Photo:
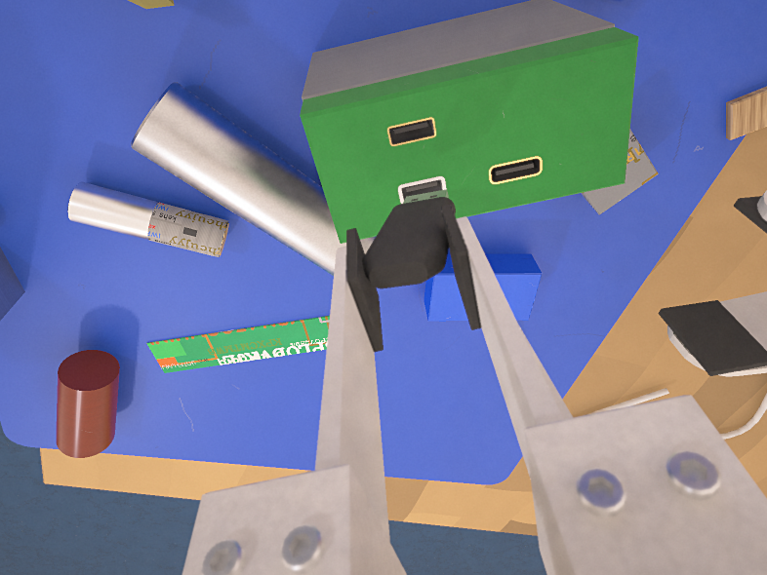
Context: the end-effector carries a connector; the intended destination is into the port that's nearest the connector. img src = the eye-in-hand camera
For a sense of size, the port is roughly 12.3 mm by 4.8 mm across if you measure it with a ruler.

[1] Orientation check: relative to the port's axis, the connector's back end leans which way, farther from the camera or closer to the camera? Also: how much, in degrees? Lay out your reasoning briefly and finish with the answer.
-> Tip at (427, 200)
50 mm back along its center line: (400, 270)
If it were straight, that would be at (461, 316)
The difference has a component of 52.4 px closer to the camera
At about 3.91 px/mm, that's 52.4 / 3.91 = 13.4 mm
Its back end leans asin(13.4 / 50) = 16° that way, so its tip points farther from the camera
Final answer: closer, 16 degrees
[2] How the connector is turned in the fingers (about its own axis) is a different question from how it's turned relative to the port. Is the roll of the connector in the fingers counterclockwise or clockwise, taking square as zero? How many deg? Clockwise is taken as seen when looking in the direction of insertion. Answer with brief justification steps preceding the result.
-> Across its tip, its midline runs from (407, 203) to (448, 196)
Square in the fingers, that would run from (407, 204) to (448, 196)
So it's rolled about 1° clockwise
Final answer: clockwise, 1 degree
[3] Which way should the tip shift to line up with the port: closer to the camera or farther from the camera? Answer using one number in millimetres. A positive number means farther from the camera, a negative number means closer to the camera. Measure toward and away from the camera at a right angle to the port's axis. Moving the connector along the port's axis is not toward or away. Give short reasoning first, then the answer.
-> Tip at (427, 200), port at (422, 190)
Gap along the axis ≈ 10.0 mm
Pushed straight in, it lands at (423, 184)
Its miss has a component of 5.2 px closer to the camera
Scale that way ≈ 2.94 px/mm
Offset = 5.2 / 2.94 = 1.8 mm
Final answer: 1.8
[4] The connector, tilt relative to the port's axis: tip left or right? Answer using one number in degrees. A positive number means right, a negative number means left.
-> 10
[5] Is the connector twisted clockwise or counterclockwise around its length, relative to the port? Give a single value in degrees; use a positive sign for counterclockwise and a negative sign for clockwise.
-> 2
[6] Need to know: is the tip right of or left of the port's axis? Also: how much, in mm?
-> right, 0.7 mm
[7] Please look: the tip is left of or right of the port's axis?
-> right
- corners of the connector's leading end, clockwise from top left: (405, 196), (447, 189), (450, 204), (409, 211)
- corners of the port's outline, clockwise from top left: (401, 187), (441, 179), (443, 193), (404, 201)
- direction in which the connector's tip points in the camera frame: [0.19, -0.39, 0.90]
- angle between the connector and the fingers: 19 degrees
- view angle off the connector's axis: 17 degrees
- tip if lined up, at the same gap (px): (426, 206)
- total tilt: 19 degrees
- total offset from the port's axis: 1.9 mm
